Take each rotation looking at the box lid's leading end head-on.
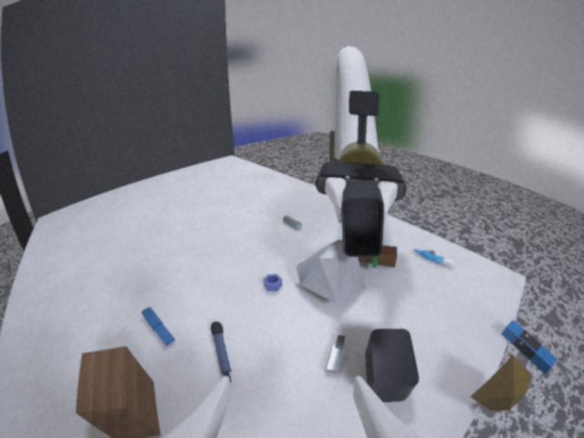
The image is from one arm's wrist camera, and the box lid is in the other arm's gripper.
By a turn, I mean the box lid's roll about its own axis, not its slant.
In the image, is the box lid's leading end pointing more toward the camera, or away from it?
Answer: Toward
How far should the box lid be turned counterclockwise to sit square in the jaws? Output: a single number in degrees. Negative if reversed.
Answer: -5.4
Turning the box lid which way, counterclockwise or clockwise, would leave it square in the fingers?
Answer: Clockwise
